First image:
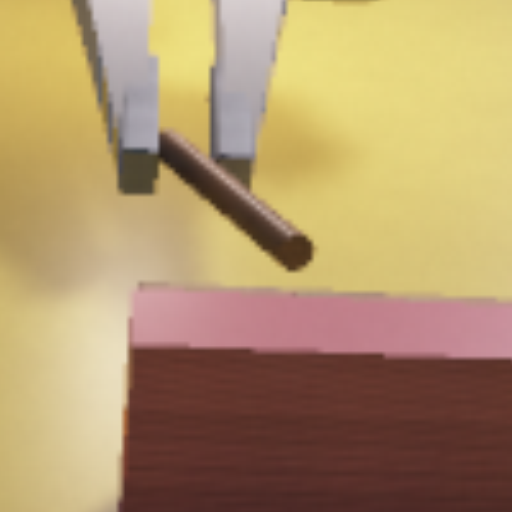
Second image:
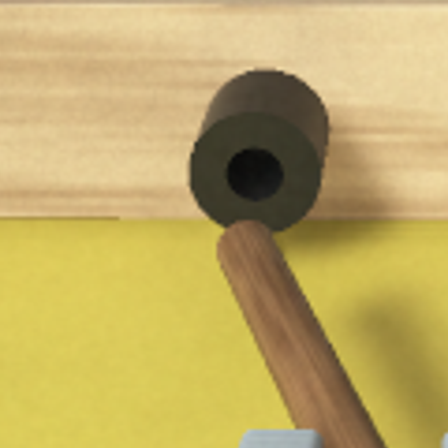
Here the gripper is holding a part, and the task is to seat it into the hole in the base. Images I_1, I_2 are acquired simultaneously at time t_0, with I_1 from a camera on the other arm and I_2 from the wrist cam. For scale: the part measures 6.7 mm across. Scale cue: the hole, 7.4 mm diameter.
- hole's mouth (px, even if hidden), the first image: (324, 350)
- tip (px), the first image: (296, 253)
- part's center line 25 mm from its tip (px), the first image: (238, 204)
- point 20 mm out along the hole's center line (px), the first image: (311, 296)
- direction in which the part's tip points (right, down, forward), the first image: [0.48, 0.39, -0.78]
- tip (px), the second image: (244, 247)
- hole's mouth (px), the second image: (254, 174)
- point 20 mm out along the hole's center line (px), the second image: (236, 241)
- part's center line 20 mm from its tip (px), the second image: (289, 336)
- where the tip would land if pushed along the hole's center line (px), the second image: (270, 147)
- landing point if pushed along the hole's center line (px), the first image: (313, 328)

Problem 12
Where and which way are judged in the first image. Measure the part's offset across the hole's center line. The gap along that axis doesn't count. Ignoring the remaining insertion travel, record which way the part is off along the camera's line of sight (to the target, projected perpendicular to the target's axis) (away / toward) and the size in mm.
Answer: Toward, 4.2 mm

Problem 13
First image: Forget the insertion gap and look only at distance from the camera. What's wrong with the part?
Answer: Too close to the camera.

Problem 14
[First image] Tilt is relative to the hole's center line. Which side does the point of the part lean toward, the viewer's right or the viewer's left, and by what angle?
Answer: The viewer's right, 19°

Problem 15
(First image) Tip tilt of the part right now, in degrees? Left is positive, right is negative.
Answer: -19°
